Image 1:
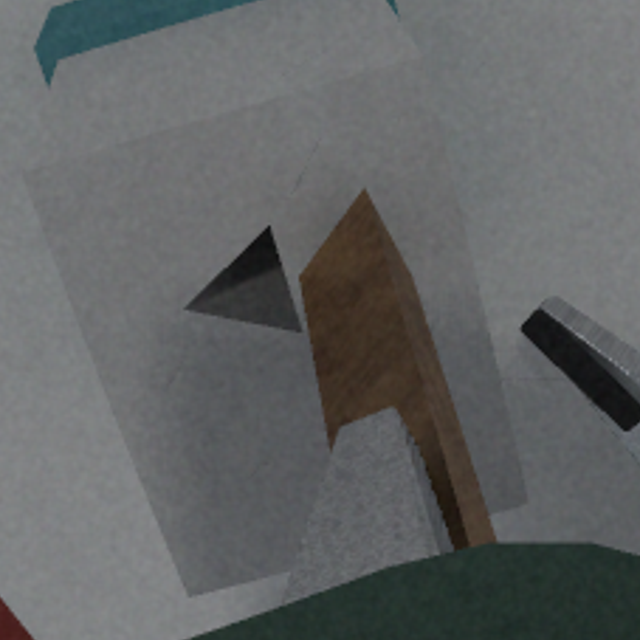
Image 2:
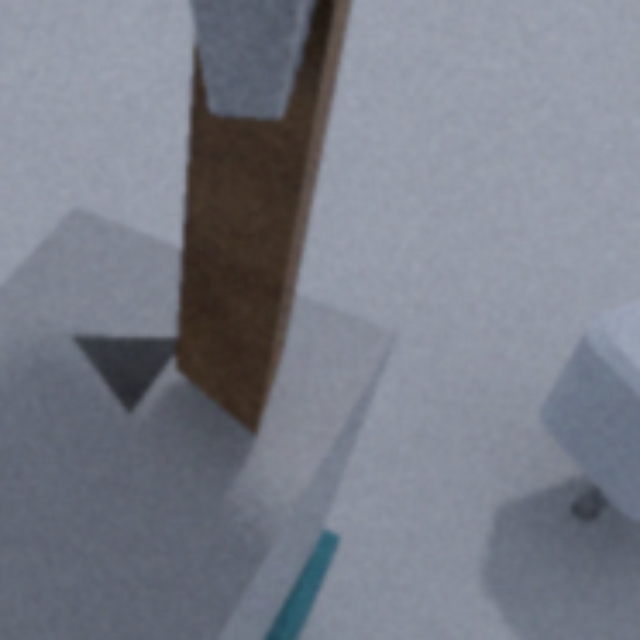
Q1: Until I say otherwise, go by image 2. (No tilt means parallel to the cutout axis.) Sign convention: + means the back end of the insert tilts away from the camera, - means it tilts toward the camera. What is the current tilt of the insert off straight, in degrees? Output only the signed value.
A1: -5
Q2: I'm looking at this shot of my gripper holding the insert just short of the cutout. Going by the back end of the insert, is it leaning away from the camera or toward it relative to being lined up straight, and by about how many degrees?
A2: Toward the camera, 5°
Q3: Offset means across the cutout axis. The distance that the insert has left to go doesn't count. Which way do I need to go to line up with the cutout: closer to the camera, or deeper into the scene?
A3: Deeper into the scene.
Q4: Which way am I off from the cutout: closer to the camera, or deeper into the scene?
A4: Closer to the camera.
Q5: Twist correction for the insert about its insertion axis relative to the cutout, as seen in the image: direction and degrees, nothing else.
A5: clockwise 12°
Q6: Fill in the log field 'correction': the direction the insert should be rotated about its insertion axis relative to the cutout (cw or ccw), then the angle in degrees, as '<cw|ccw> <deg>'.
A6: cw 12
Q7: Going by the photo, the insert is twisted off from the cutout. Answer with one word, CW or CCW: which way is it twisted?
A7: CCW
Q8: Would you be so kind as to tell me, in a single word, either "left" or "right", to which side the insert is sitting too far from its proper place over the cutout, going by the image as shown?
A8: right
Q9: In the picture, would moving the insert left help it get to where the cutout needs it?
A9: Yes
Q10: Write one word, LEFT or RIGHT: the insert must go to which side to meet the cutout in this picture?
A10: LEFT
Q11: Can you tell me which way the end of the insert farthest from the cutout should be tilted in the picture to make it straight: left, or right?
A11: Right
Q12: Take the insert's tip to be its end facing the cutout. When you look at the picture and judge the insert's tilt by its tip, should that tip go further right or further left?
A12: The tip should go further left.
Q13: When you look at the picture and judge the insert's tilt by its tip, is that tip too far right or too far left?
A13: The tip is too far right.
